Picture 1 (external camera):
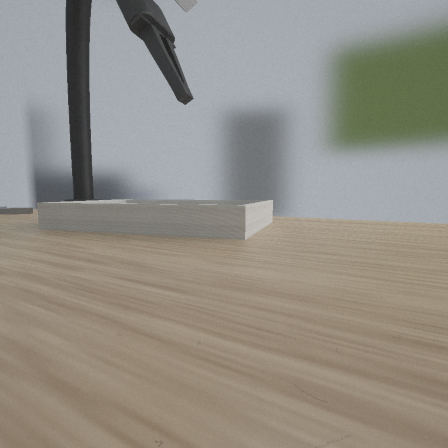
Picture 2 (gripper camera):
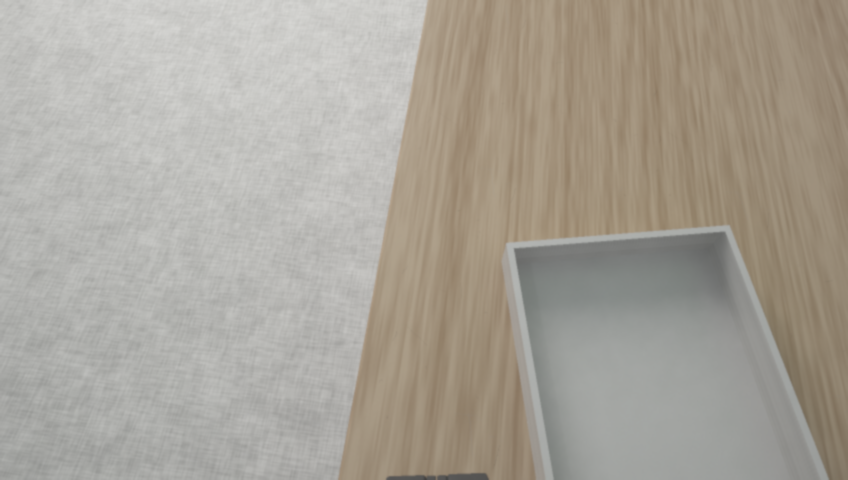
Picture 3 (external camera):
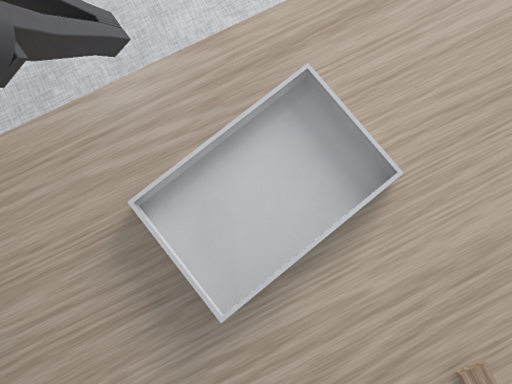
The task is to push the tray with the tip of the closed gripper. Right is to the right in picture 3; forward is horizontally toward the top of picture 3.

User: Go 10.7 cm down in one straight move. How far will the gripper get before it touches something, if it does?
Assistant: All the way
